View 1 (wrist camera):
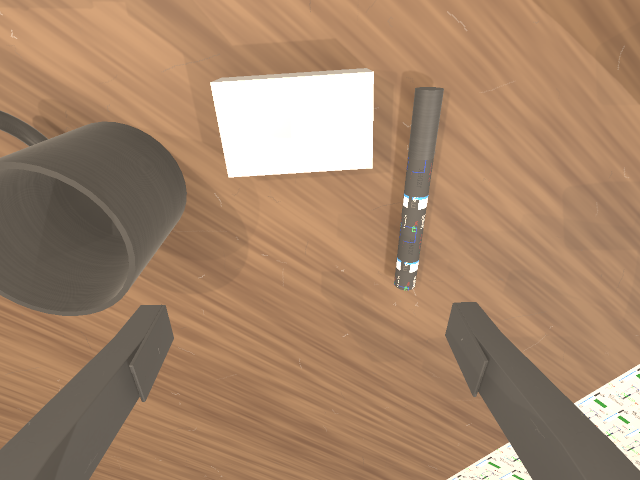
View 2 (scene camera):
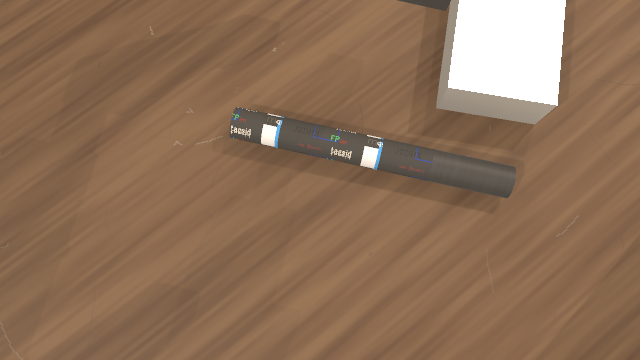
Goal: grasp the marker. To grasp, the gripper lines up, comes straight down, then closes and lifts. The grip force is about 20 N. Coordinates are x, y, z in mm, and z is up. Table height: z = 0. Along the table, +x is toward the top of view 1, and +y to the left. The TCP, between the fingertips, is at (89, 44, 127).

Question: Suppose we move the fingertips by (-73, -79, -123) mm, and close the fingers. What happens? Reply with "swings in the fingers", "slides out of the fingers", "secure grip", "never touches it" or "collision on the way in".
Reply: secure grip

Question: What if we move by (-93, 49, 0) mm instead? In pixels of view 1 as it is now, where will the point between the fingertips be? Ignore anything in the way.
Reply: (215, 462)

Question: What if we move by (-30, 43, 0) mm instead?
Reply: (209, 376)

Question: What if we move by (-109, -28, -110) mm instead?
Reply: (347, 329)

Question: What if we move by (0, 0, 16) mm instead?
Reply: (310, 353)
